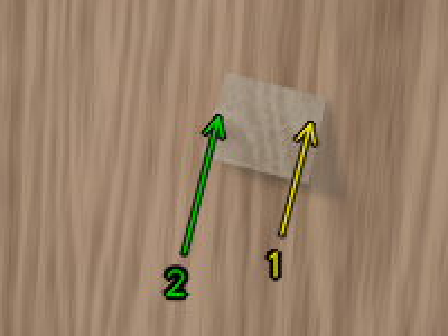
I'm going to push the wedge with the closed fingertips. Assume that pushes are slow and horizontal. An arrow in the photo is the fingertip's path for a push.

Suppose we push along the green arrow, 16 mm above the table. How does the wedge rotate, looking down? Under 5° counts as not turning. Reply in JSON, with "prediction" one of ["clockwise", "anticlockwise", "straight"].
{"prediction": "clockwise"}
